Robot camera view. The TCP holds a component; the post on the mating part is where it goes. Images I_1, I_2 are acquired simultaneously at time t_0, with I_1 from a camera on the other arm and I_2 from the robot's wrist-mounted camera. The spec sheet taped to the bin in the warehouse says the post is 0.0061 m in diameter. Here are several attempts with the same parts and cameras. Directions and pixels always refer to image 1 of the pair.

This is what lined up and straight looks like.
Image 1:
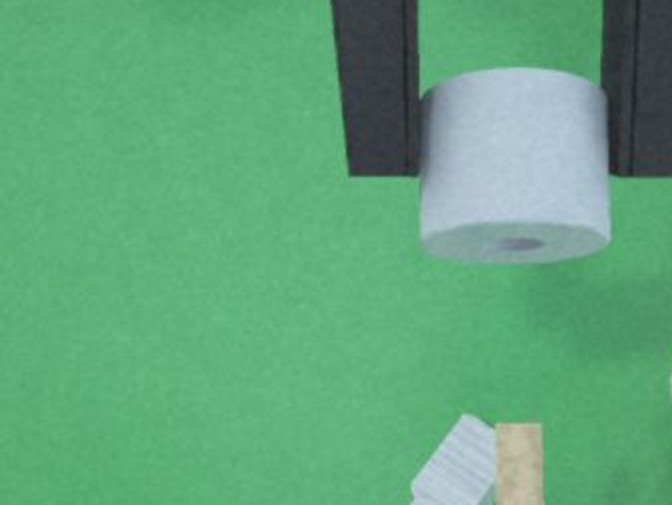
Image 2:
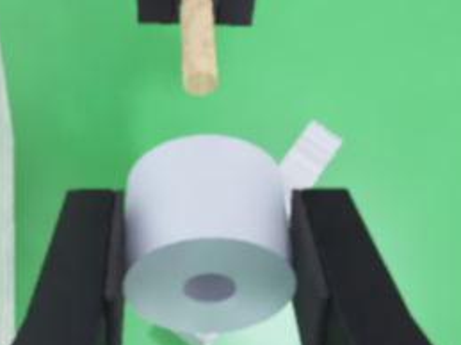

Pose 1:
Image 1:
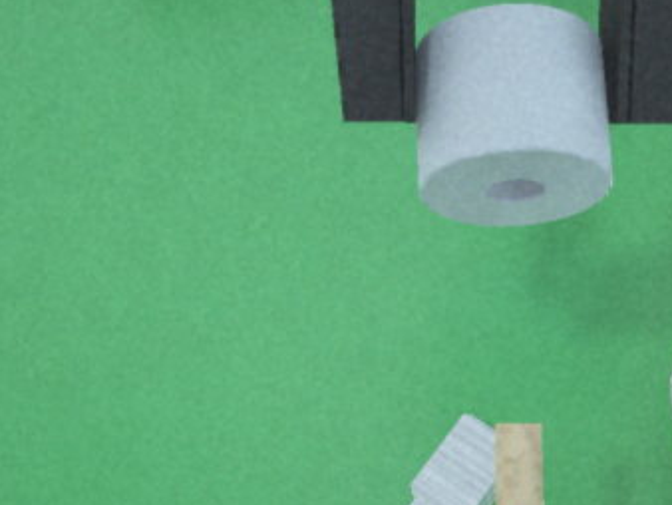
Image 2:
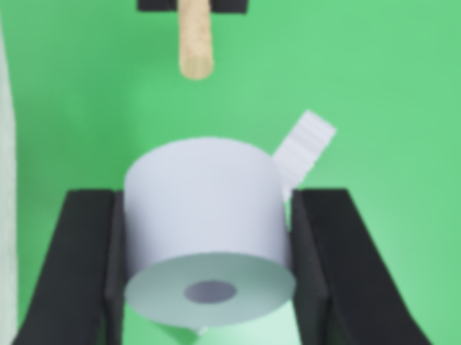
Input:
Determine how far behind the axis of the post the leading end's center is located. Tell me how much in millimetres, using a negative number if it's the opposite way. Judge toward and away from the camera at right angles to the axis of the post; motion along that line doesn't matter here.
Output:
-3.0
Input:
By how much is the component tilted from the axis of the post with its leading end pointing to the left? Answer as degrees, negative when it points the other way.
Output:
-2.2
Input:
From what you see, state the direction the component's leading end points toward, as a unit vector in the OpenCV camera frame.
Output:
[0.05, 0.98, -0.20]

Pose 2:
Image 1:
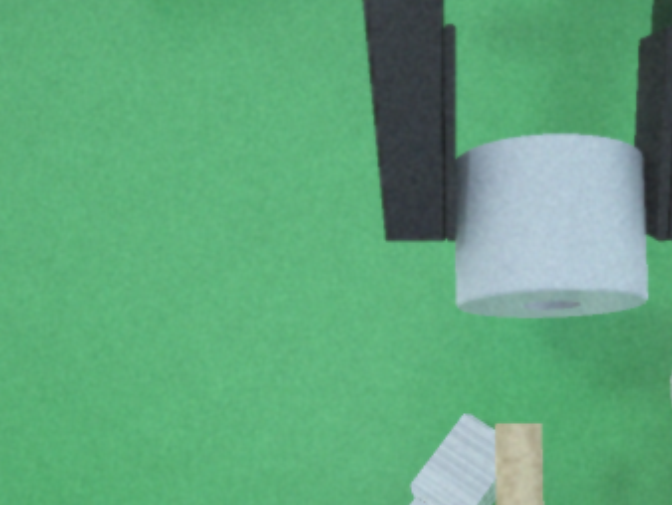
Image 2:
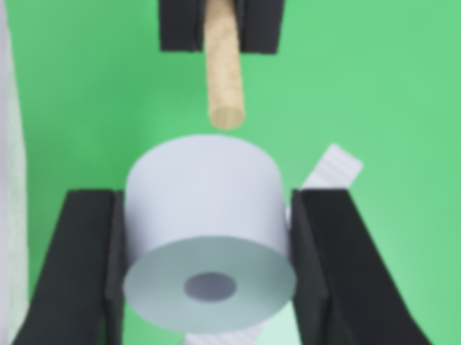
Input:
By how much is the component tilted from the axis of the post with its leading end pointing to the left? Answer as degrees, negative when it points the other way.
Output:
-0.5
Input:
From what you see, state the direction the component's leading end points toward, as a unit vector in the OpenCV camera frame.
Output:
[0.03, 1.00, -0.05]

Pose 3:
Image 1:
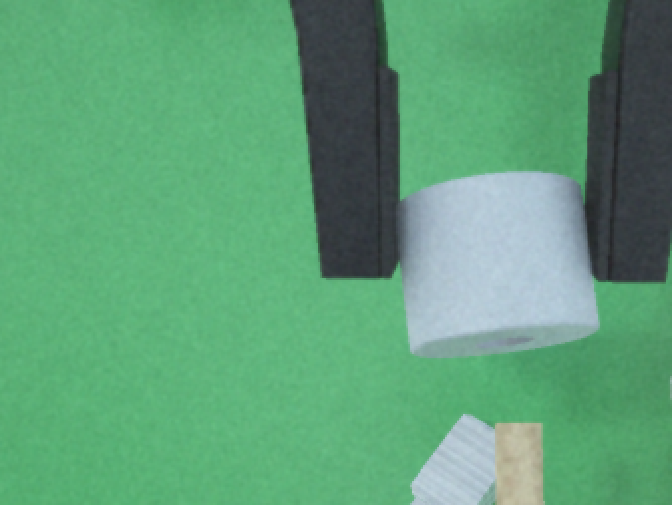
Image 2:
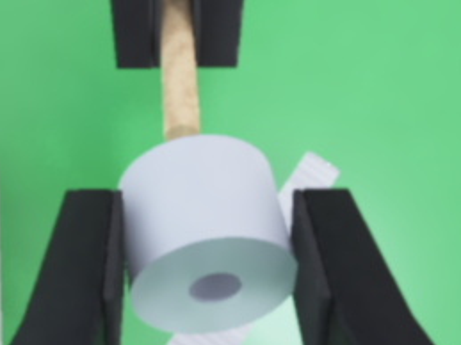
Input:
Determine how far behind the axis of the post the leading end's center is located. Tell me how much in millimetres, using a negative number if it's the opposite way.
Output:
-0.1
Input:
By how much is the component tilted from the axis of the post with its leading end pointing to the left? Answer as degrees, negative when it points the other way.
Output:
-6.3
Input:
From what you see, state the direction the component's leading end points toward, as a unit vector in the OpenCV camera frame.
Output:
[0.12, 0.99, -0.07]
